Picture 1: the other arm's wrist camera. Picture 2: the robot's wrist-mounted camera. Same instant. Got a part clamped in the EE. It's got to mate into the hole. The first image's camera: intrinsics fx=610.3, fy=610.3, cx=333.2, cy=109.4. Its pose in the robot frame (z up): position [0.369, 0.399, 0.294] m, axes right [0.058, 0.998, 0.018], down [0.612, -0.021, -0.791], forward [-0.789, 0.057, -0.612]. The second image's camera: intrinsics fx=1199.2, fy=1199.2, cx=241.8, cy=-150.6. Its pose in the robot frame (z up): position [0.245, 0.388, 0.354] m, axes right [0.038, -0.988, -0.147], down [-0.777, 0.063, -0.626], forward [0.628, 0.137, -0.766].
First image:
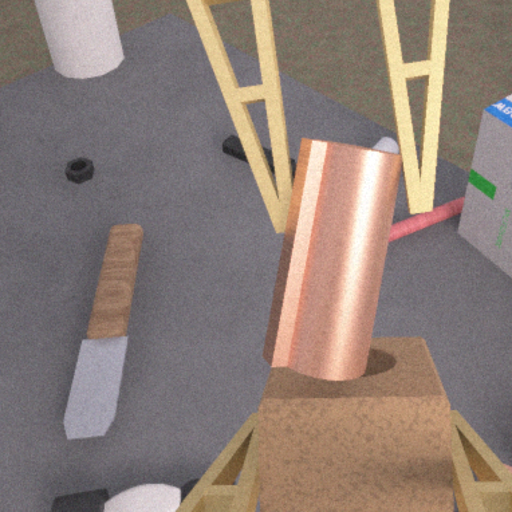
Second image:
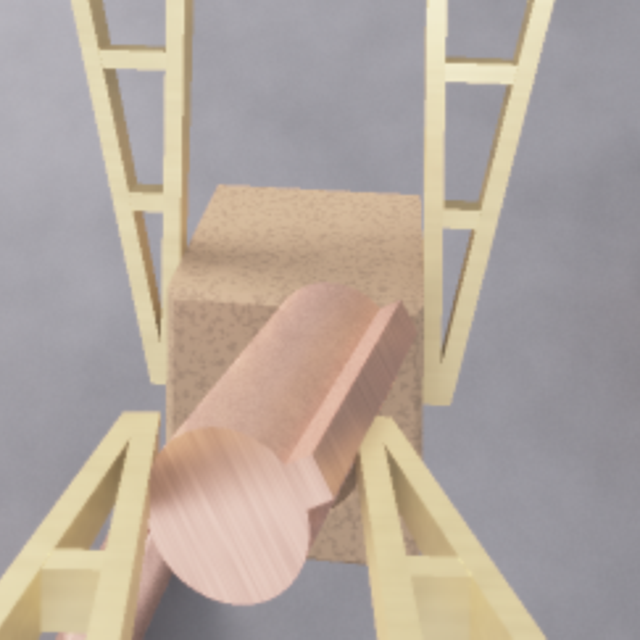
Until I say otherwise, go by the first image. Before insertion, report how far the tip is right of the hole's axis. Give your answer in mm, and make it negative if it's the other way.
-7

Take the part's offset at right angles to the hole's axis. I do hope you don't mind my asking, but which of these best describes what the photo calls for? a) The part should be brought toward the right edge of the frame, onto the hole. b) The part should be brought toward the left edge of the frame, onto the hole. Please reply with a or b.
a

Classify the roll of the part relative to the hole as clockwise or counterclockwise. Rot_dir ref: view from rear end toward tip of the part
counterclockwise

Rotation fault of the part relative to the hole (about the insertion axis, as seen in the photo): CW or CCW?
CCW

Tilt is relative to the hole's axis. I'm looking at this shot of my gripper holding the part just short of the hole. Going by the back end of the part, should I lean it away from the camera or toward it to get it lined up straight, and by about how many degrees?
Away from the camera, 1.7°

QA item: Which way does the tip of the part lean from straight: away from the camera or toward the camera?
The tip leans 1.7° away from the camera.

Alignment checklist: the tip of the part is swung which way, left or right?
left

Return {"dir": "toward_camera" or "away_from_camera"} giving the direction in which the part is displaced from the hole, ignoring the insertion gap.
{"dir": "toward_camera"}

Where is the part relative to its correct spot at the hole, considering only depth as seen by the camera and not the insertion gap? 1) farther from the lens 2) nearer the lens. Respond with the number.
2

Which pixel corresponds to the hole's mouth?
(351, 359)

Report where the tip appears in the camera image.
(321, 359)

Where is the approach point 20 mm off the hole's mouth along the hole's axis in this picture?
(349, 276)

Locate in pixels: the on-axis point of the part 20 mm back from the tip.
(337, 266)

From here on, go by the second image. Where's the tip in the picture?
(334, 348)

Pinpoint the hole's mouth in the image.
(293, 449)

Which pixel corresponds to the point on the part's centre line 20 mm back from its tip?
(294, 410)

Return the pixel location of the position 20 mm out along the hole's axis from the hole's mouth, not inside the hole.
(279, 527)

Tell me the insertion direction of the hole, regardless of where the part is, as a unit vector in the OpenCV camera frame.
[0.14, -0.03, 0.99]

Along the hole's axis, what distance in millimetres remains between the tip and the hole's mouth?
7 mm

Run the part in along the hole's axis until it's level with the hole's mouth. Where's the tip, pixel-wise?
(336, 328)

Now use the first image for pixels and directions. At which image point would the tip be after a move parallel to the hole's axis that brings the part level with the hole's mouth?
(321, 392)
